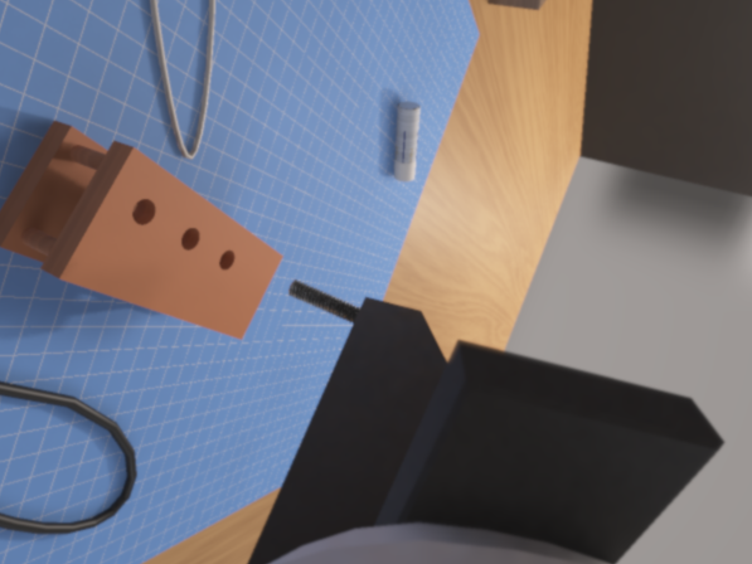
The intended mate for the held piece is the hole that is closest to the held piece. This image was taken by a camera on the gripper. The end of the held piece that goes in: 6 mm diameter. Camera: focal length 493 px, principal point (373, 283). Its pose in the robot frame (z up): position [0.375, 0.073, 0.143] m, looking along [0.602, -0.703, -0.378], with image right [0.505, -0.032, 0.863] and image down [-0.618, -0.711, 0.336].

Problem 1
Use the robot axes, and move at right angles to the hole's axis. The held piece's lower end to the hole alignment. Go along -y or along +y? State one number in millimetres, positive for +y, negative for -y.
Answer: 0

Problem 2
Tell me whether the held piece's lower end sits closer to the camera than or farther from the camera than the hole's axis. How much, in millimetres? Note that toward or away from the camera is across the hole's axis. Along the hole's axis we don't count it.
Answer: 0 mm

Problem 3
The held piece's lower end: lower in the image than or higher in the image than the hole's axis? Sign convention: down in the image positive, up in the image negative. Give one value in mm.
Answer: 0

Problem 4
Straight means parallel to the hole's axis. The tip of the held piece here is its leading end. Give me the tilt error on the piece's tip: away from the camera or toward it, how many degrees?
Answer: Toward the camera, 12.6°

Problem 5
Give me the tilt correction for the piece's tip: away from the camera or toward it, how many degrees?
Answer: Away from the camera, 12.6°

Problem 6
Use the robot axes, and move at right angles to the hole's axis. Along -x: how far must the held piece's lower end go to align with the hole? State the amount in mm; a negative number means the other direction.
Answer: 0

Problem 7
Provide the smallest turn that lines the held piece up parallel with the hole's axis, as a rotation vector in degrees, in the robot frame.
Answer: [-11, -7, 0]

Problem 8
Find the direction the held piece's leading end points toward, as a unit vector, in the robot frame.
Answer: [-0.12, 0.19, -0.98]
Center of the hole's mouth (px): (227, 260)
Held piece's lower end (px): (292, 287)
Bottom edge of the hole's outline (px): (222, 269)
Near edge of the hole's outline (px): (220, 257)
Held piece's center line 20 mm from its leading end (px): (347, 311)
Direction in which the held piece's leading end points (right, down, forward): [-0.91, -0.39, 0.17]
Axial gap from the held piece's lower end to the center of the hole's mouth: 28 mm
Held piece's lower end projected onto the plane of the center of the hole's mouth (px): (227, 259)
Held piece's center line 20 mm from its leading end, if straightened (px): (344, 309)
